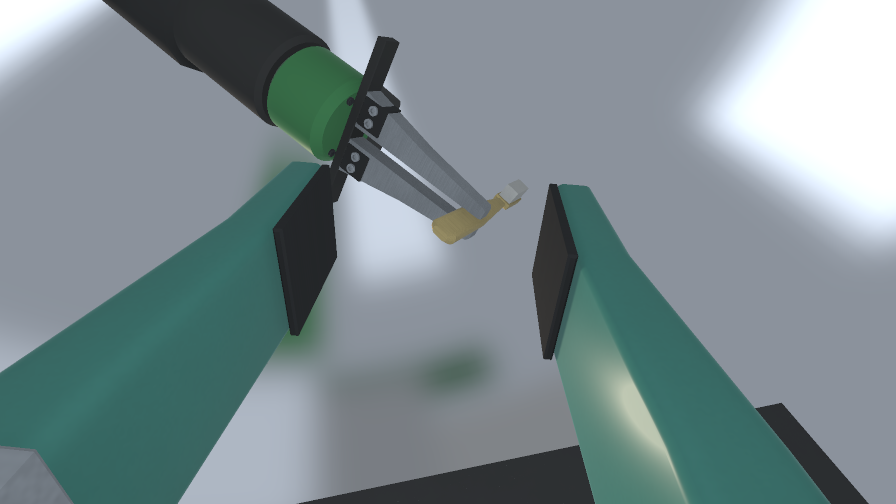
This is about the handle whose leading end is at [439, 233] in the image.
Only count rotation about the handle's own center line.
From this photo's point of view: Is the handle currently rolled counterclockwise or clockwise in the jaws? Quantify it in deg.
8° clockwise
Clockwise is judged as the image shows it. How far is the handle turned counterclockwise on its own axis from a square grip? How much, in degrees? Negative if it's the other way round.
-8
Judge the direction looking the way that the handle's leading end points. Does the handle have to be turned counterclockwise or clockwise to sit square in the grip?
clockwise
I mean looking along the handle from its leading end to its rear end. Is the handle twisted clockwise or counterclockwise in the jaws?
clockwise
